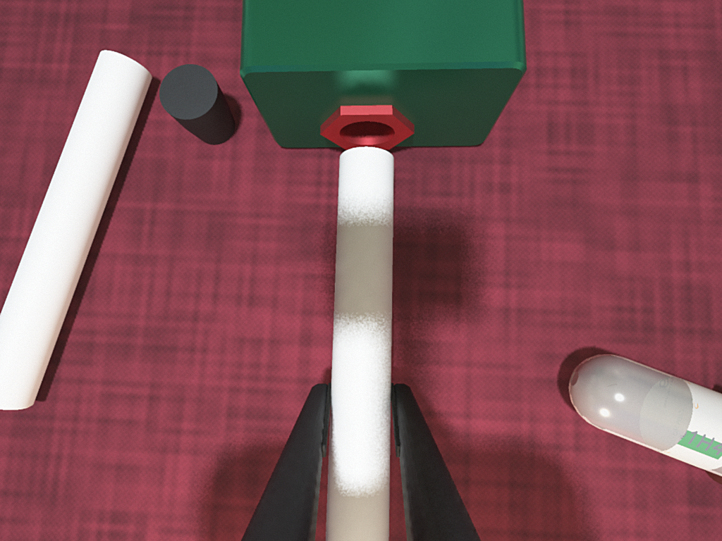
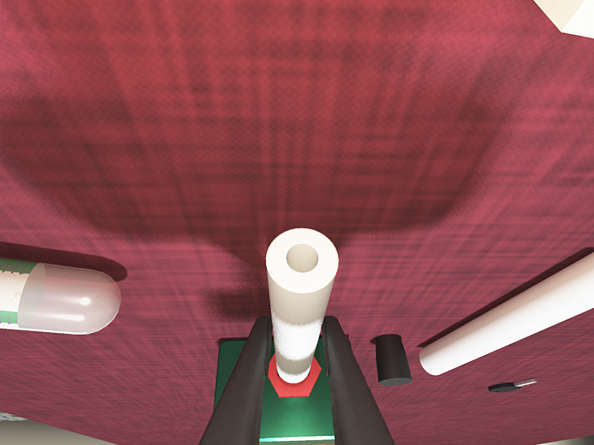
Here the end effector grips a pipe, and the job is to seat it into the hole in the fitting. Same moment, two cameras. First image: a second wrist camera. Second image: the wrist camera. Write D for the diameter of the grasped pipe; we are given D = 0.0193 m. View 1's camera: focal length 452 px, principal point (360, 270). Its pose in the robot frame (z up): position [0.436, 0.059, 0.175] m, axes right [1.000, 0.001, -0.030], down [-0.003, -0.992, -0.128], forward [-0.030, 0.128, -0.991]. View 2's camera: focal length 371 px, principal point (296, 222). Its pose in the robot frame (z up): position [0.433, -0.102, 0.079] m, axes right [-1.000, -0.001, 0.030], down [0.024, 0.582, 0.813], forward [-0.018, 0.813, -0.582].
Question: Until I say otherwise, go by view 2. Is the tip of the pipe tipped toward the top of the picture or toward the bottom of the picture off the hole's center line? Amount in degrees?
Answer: 3.3 degrees up

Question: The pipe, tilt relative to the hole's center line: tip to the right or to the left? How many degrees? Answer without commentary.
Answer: 1.4 degrees left

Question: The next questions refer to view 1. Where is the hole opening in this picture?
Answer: (367, 133)

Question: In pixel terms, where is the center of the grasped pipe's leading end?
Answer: (366, 159)

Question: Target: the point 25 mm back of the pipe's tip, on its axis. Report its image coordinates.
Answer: (365, 227)

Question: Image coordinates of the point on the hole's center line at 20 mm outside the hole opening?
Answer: (367, 187)

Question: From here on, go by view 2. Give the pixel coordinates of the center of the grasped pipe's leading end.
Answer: (293, 365)

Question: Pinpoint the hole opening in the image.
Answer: (293, 369)

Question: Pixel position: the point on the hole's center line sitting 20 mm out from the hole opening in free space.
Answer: (293, 360)

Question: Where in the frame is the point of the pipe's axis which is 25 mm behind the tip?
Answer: (294, 354)

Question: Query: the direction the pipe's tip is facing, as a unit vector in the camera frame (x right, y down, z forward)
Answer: [-0.03, 0.53, 0.85]

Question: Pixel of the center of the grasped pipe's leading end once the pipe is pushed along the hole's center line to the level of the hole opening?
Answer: (293, 369)

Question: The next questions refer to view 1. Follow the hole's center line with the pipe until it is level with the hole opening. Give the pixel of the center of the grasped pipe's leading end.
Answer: (366, 133)
